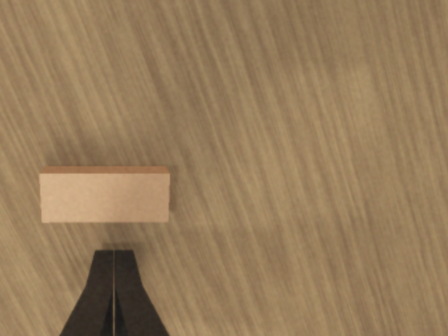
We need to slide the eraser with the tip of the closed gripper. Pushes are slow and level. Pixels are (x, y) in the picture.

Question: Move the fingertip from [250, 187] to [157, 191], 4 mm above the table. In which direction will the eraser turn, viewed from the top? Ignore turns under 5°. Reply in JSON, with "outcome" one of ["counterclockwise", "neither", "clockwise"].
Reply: {"outcome": "neither"}
